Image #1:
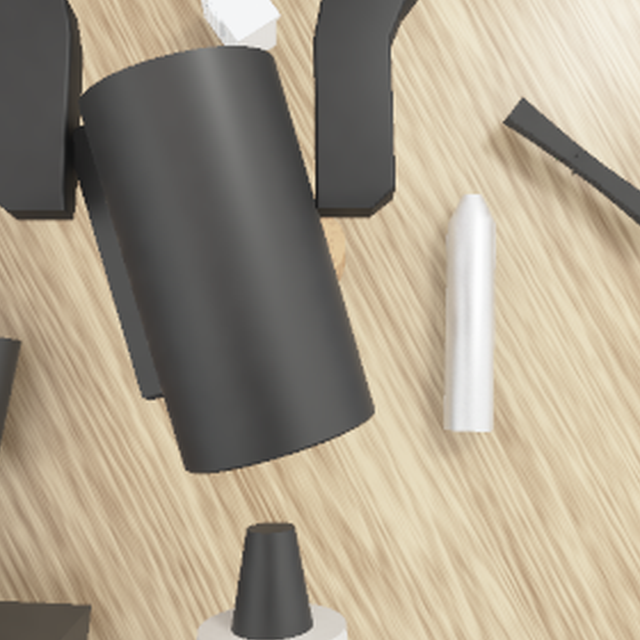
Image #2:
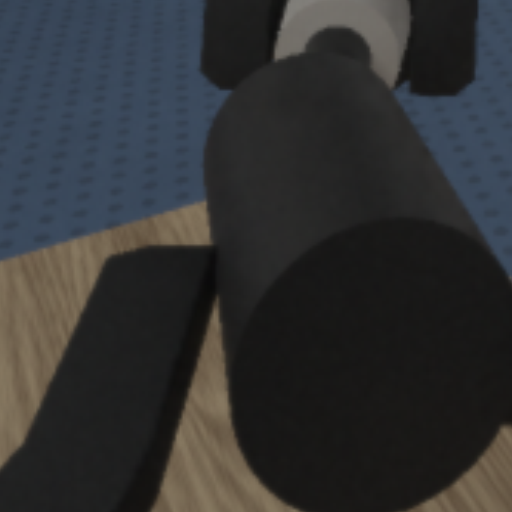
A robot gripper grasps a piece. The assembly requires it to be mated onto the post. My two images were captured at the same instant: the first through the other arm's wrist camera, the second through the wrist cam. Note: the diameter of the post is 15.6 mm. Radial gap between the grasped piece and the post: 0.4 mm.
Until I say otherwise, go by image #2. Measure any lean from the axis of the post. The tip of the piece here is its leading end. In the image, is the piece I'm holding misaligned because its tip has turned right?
No
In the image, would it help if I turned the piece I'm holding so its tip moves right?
Yes
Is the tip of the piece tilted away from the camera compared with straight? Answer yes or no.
yes
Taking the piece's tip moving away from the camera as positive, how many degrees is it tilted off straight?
7°
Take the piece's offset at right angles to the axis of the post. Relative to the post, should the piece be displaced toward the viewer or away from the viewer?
Toward the viewer
